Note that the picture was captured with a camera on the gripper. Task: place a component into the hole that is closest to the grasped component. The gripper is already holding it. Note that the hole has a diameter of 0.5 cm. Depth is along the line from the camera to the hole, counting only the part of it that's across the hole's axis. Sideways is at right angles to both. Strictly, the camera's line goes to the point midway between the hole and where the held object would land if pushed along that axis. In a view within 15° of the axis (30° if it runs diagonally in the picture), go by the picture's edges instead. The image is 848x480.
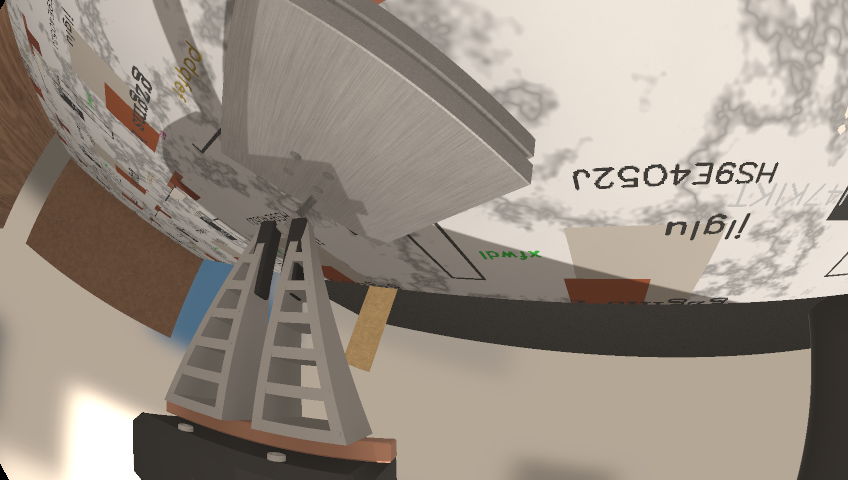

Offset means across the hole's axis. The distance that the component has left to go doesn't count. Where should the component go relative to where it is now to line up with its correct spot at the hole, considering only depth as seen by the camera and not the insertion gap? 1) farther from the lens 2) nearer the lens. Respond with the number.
1

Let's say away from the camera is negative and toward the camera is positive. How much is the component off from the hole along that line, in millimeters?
+2 mm

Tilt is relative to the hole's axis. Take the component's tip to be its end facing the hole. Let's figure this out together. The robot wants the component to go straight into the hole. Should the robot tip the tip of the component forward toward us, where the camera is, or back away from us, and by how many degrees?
Back away from us, 14 degrees.

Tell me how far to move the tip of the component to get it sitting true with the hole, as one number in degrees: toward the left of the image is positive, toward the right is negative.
15°
